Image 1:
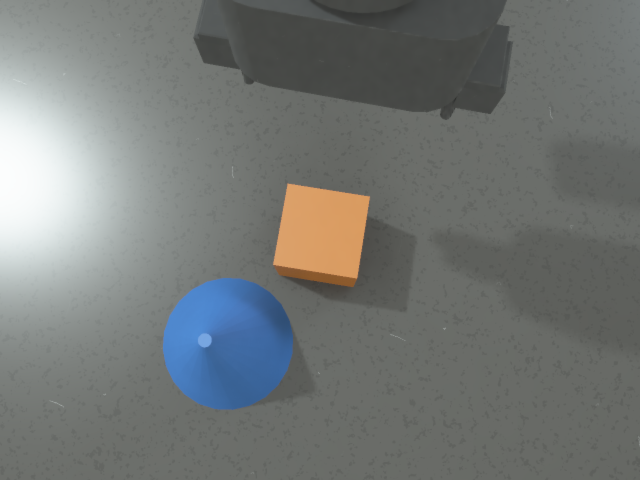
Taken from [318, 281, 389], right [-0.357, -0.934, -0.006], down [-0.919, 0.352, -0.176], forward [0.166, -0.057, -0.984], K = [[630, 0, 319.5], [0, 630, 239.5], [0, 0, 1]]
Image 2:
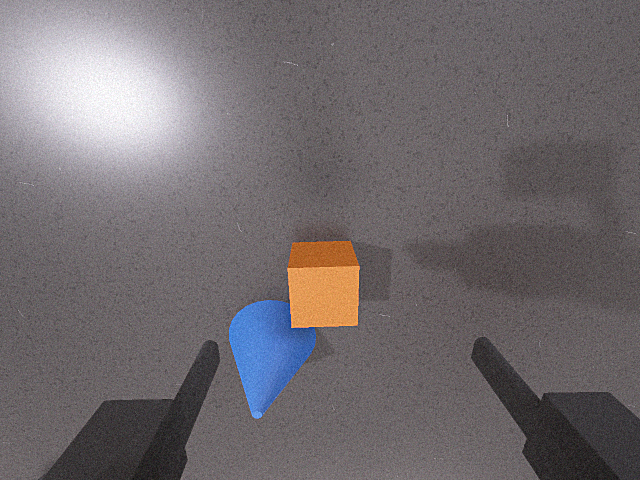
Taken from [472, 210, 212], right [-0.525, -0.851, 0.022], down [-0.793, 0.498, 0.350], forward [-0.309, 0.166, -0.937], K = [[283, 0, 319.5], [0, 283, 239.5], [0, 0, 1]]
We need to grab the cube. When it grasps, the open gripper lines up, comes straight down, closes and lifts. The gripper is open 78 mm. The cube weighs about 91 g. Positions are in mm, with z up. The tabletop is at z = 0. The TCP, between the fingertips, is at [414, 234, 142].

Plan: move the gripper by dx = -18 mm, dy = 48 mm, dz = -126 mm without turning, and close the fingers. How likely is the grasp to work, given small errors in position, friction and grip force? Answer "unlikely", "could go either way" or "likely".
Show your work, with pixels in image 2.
Open fingertips: [235, 277] and [337, 276]
Their height above the table: 17 mm
Way in: a finger hits the cube at [343, 303].
Answer: unlikely

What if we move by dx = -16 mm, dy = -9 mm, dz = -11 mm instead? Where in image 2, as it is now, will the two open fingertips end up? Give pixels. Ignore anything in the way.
[278, 349] and [495, 346]

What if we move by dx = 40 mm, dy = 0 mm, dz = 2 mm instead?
[117, 251] and [420, 250]

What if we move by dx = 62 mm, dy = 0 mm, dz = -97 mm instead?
[203, 153] and [342, 153]

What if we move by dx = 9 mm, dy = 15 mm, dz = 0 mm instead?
[161, 353] and [415, 350]

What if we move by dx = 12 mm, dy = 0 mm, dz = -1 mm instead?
[194, 321] and [455, 318]
